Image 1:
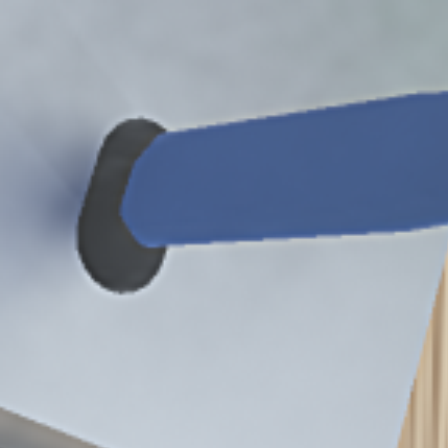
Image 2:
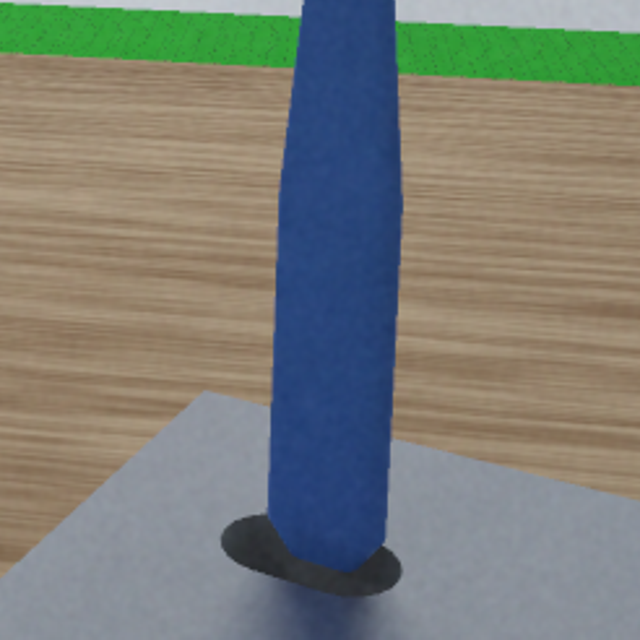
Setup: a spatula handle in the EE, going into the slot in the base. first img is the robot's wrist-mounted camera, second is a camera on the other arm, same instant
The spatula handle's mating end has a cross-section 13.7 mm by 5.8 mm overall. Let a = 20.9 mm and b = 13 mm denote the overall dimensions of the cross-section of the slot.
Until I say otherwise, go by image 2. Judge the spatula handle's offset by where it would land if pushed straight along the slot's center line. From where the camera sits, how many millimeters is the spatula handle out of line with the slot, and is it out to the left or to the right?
1.6 mm, to the right

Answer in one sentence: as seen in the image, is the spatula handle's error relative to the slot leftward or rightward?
Its error is rightward.

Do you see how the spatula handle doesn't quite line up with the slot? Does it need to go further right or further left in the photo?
It needs to go further left.

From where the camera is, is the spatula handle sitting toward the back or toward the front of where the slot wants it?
front
